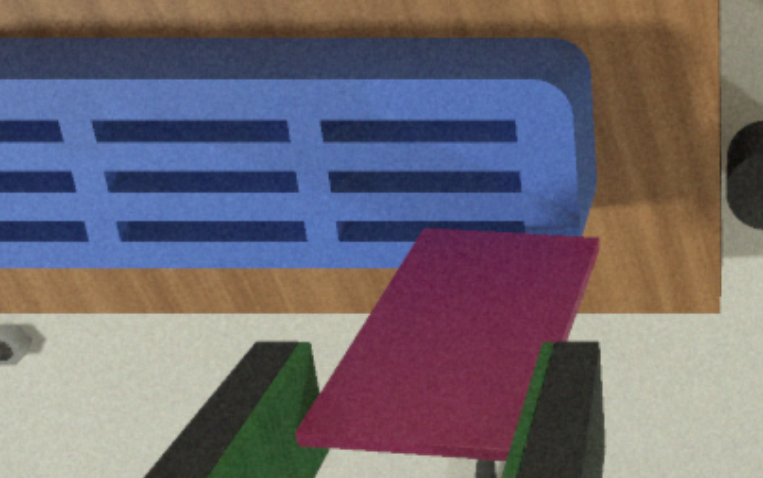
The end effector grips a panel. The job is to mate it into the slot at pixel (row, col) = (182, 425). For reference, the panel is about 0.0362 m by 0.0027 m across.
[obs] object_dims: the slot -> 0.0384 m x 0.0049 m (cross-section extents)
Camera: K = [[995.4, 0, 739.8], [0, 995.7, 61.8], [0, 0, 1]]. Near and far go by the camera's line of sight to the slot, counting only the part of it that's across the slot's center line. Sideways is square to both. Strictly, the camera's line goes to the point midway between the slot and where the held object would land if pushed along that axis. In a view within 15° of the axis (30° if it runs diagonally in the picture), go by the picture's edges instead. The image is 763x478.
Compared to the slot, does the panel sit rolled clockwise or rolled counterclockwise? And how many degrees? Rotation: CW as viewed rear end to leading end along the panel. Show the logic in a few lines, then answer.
Across its leading end, its midline runs from (425, 233) to (599, 242)
Matched to the slot, that would run from (425, 233) to (599, 242)
So it's rolled about 0°
Answer: 0°
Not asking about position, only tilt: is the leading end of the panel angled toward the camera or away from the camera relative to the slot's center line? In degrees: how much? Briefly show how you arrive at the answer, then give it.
Leading end at (511, 237)
50 mm back along its center line: (417, 429)
If it were straight, that would be at (442, 401)
The difference has a component of 38.6 px away from the camera
At about 5.21 px/mm, that's 38.6 / 5.21 = 7.4 mm
Its rear end leans asin(7.4 / 50) = 9° that way, so its leading end points toward the camera
Answer: toward, 9°
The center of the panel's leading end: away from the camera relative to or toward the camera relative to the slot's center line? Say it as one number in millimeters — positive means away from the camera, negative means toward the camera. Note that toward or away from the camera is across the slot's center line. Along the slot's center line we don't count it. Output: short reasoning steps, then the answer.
Leading end at (511, 237), slot at (425, 182)
Gap along the axis ≈ 2.0 mm
Pushed straight in, it lands at (513, 232)
Its miss has a component of 7.4 px away from the camera
Scale that way ≈ 4.33 px/mm
Offset = 7.4 / 4.33 = 1.7 mm
Answer: 1.7
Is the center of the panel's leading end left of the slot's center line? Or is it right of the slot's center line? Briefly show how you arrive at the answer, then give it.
Leading end at (511, 237), slot at (425, 182)
Gap along the axis ≈ 2.0 mm
Pushed straight in, it lands at (513, 232)
Its miss has a component of 102.1 px right
Scale that way ≈ 5.02 px/mm
Offset = 102.1 / 5.02 = 20.3 mm
Answer: right
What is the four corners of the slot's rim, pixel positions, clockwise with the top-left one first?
(327, 171), (520, 171), (521, 193), (331, 193)
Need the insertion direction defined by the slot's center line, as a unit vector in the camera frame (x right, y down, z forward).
[0.00, -0.34, 0.94]
